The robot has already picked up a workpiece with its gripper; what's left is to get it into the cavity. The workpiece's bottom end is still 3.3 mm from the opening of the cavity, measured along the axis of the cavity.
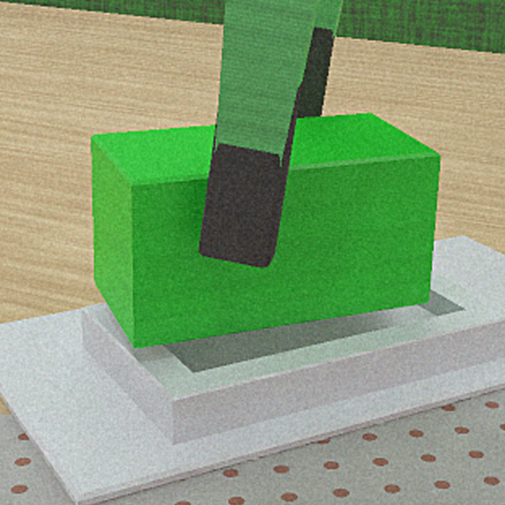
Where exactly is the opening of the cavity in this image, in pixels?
(299, 310)
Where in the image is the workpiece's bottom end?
(261, 295)
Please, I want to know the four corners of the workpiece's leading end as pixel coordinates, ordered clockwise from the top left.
(98, 287), (362, 252), (424, 303), (136, 348)
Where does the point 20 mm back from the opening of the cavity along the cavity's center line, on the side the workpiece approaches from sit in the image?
(301, 210)
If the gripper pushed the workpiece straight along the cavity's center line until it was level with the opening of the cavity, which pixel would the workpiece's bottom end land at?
(261, 311)
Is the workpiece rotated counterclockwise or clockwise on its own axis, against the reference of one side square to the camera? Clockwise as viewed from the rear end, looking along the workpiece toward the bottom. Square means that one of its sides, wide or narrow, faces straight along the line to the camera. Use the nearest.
Counterclockwise
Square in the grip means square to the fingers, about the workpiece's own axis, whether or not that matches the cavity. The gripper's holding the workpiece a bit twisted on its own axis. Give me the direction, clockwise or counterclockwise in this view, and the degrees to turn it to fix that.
Clockwise, 31.0°
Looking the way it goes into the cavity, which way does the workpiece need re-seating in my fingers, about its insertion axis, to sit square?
Clockwise
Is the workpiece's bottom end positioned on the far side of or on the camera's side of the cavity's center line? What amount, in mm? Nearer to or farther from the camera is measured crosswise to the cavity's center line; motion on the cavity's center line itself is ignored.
1 mm to the camera's side
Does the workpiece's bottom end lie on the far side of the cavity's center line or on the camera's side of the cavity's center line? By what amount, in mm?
1 mm to the camera's side
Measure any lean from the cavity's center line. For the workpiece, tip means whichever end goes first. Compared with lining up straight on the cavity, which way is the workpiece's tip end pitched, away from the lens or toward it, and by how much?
Away from the lens, 2.0°
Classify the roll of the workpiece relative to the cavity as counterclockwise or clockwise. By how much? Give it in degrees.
7.0° clockwise
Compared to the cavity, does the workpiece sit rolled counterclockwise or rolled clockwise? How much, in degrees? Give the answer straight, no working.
7.0° clockwise
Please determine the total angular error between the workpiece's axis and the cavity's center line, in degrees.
2.3
